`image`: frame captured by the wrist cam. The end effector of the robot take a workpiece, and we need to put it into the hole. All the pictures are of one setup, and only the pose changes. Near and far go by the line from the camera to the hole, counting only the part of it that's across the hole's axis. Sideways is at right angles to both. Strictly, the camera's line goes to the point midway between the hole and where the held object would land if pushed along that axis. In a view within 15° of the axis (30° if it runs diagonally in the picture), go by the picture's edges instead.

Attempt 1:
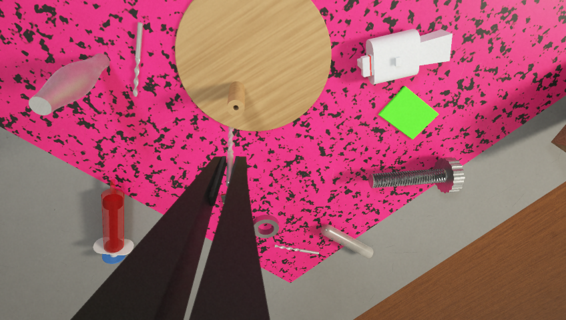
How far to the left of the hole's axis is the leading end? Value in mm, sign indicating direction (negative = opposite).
2.2
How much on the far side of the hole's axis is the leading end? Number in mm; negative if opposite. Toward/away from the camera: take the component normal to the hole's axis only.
2.1
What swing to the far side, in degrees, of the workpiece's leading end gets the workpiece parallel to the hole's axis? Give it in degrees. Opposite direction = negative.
2
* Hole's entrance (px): (235,108)

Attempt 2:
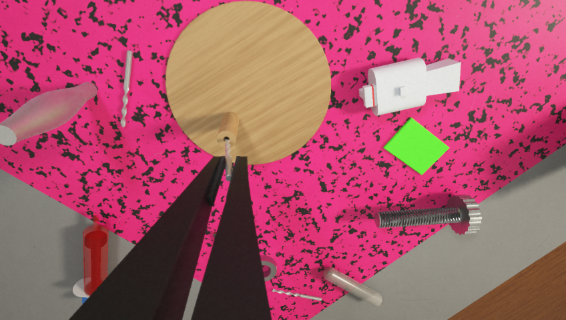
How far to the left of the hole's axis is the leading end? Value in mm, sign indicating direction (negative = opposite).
-1.0
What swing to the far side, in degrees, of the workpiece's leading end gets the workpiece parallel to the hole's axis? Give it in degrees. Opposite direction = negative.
-6
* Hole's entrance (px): (226,139)

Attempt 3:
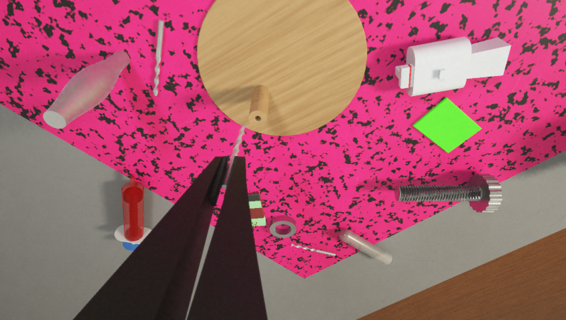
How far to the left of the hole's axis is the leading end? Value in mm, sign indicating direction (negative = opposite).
8.8
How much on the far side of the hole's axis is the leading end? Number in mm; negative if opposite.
-0.1
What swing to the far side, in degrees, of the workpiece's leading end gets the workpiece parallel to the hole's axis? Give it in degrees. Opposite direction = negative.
1
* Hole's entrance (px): (257,118)

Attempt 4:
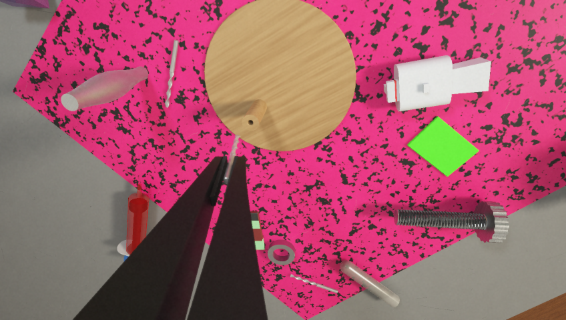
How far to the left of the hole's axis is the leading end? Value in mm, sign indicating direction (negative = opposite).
3.1
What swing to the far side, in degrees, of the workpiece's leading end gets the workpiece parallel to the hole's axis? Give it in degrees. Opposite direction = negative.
-4
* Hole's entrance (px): (250,122)

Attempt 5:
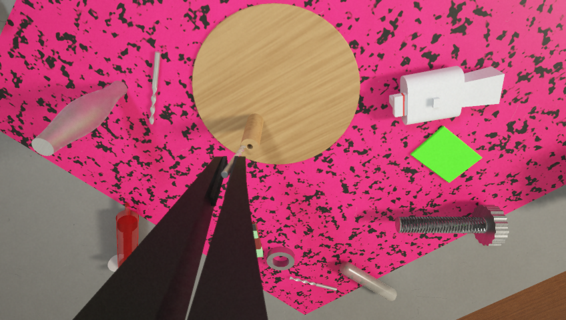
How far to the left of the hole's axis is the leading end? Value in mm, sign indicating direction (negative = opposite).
4.1
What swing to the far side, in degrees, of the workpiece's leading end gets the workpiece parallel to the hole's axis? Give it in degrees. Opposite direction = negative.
-16
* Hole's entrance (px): (249,146)
